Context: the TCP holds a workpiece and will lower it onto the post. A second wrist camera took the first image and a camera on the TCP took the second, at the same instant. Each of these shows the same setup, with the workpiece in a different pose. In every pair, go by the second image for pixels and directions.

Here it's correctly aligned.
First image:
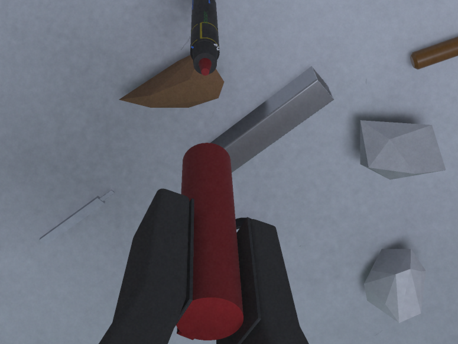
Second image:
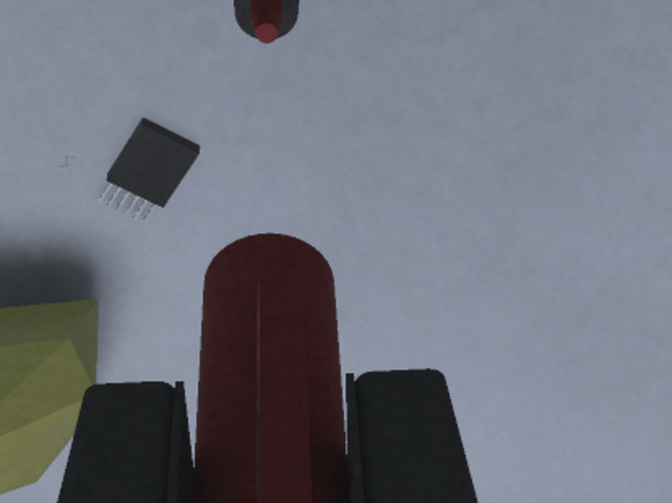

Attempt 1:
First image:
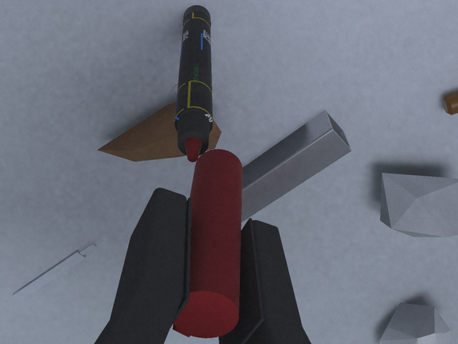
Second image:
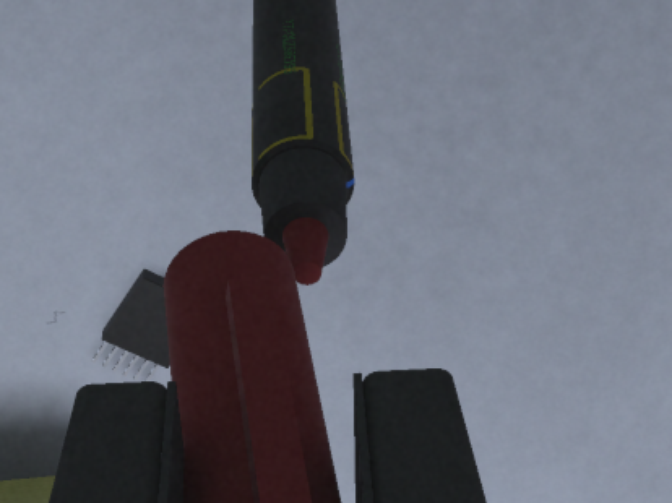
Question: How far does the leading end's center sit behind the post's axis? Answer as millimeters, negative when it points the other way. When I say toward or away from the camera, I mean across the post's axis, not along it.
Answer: 0.4

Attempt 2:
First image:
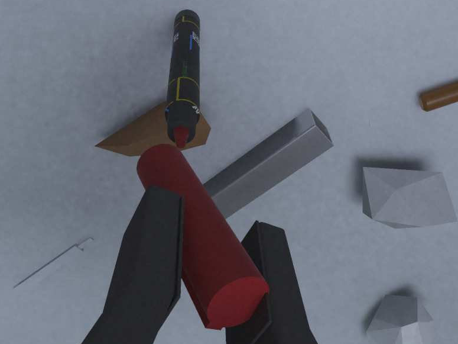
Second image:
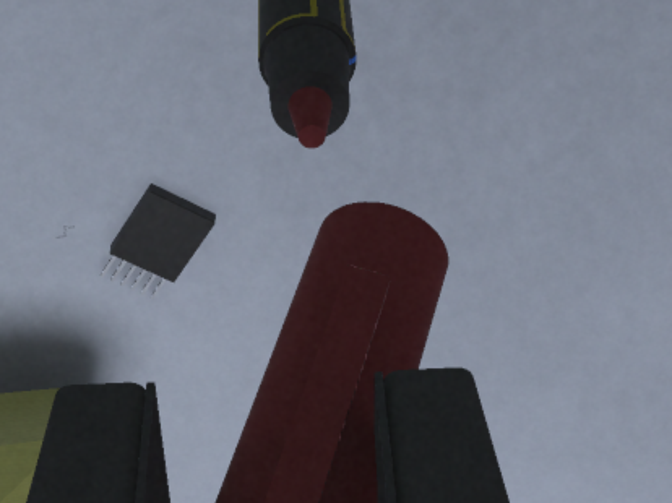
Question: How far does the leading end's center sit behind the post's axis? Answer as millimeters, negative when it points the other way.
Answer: 3.3

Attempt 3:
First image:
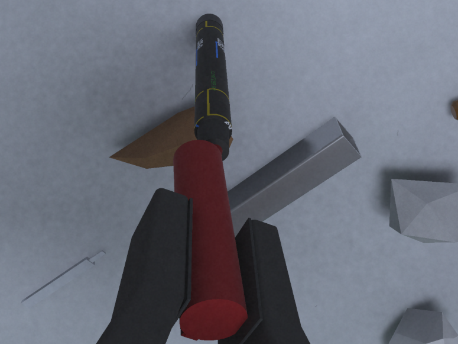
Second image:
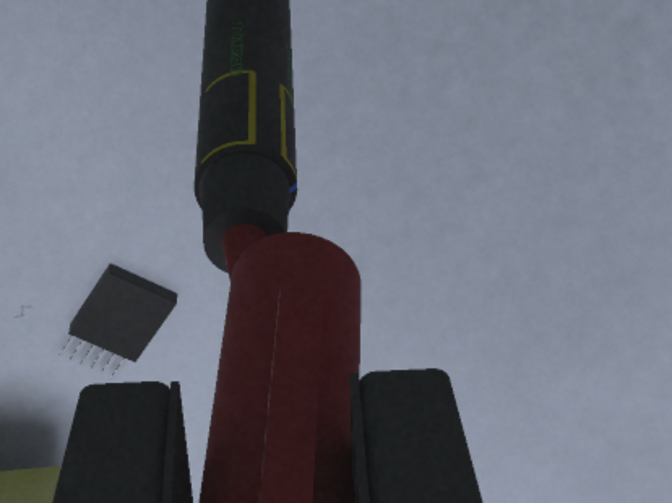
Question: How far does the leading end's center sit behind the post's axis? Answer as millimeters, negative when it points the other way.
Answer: 0.0

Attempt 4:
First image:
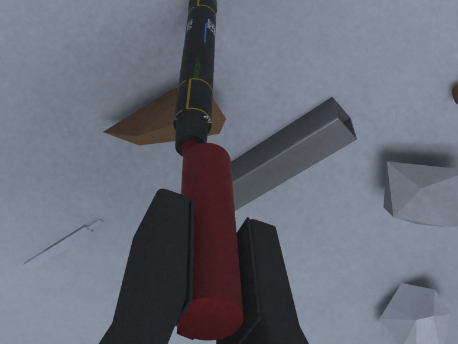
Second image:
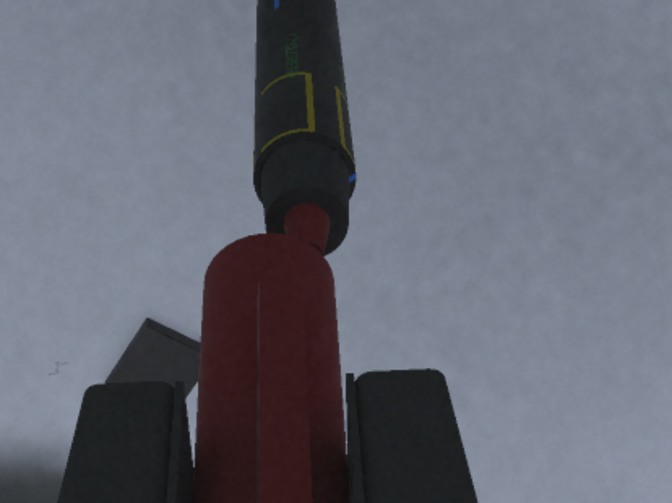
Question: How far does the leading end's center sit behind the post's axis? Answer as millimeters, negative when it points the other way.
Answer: 3.2
